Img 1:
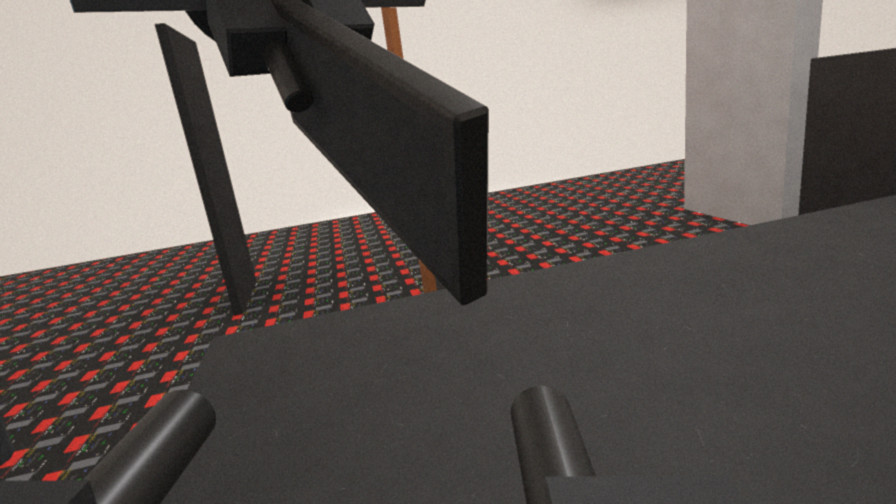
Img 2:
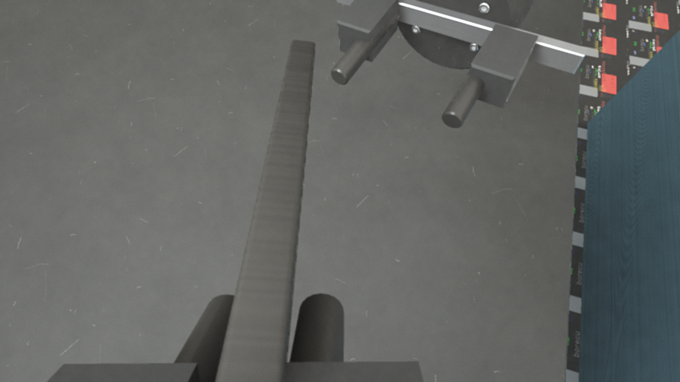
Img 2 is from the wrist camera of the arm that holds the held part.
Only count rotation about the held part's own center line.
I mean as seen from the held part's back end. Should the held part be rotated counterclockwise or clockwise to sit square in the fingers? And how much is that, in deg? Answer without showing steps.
Counterclockwise, 9°
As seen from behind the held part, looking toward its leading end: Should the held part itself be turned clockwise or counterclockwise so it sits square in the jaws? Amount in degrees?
Counterclockwise, 9°
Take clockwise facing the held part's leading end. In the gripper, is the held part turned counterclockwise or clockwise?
Counterclockwise
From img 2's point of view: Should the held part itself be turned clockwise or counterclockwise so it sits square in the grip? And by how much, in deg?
Counterclockwise, 9°
